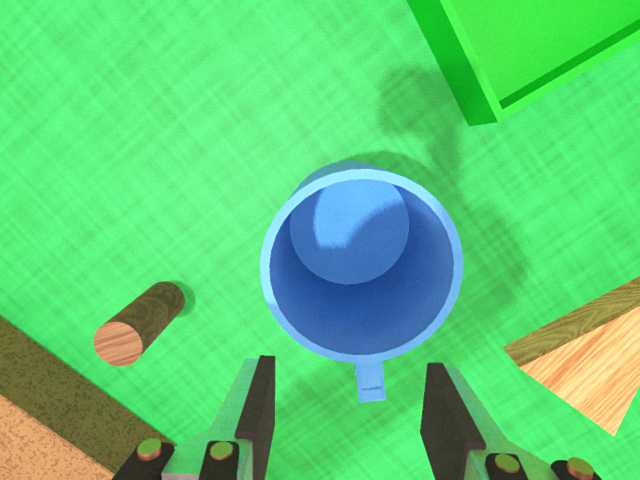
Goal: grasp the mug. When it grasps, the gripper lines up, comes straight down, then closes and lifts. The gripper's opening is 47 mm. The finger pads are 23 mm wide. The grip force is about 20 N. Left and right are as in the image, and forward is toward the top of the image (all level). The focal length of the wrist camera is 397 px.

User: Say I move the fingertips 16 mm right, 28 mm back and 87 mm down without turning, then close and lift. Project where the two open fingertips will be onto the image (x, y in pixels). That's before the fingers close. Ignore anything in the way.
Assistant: (326, 342) and (412, 345)

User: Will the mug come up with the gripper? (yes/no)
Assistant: yes

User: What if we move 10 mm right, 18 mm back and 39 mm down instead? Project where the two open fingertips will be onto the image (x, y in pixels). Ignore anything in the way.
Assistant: (310, 373) and (421, 377)

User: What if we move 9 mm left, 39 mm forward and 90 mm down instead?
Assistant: (277, 219) and (368, 223)

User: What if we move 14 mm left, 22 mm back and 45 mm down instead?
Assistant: (258, 374) and (364, 378)

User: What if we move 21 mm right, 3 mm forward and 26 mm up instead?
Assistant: (344, 442) and (532, 451)

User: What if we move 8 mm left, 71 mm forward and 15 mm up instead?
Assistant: (228, 168) and (424, 176)

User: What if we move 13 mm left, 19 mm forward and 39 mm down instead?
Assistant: (253, 290) and (369, 295)
